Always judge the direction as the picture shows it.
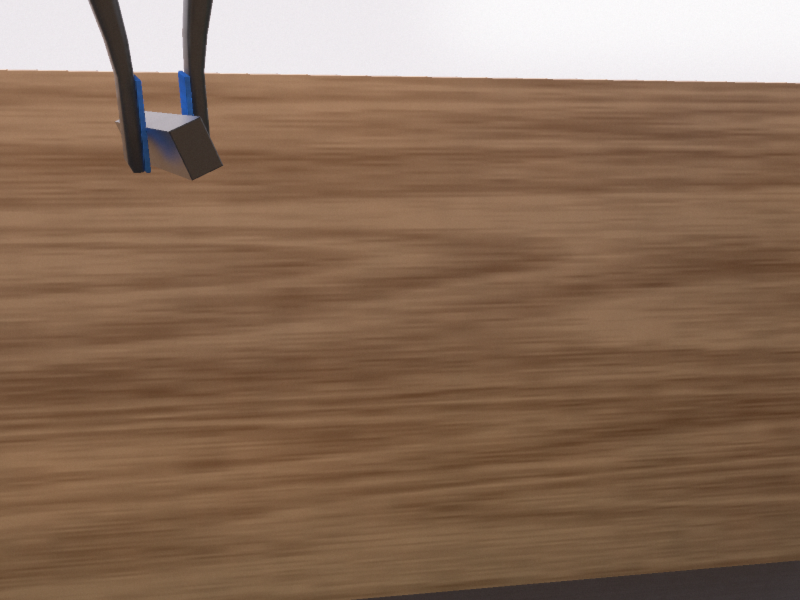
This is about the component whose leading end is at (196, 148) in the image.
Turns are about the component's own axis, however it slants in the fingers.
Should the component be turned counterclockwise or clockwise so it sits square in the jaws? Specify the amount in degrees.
Clockwise, 19°
